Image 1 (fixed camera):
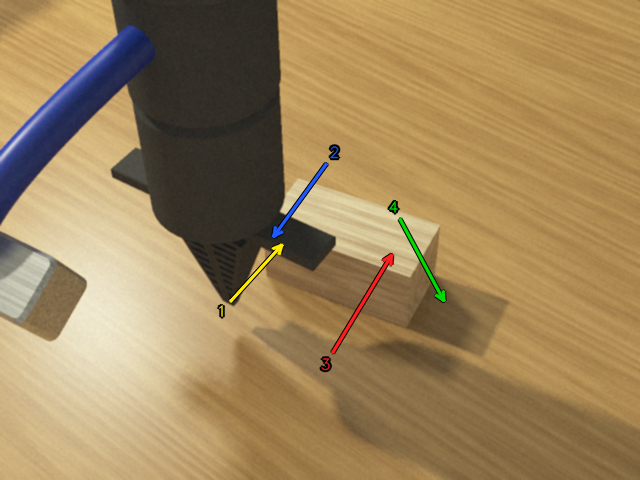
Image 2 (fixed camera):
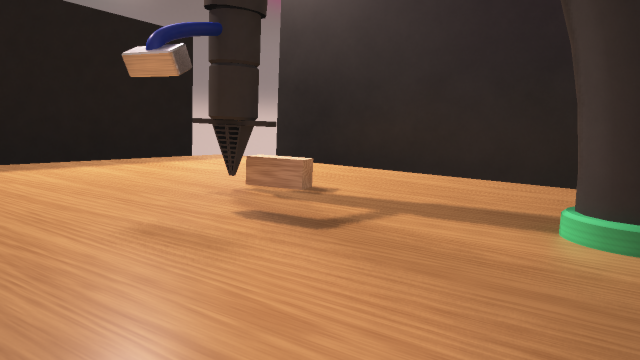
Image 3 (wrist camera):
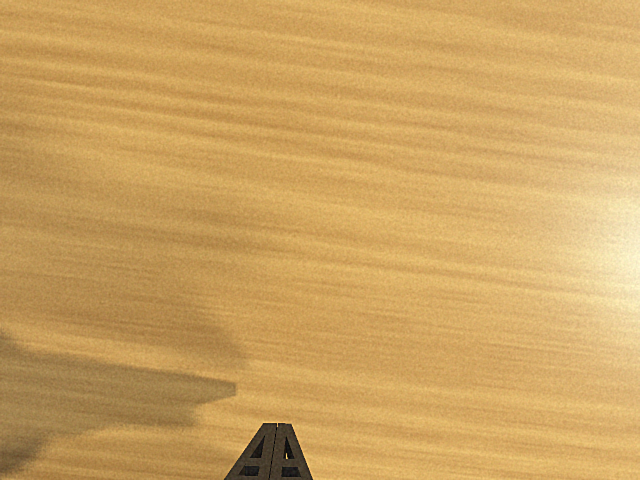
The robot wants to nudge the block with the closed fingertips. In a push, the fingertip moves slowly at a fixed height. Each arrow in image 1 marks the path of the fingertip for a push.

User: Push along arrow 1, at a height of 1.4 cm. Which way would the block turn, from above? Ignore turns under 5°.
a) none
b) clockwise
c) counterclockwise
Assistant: b
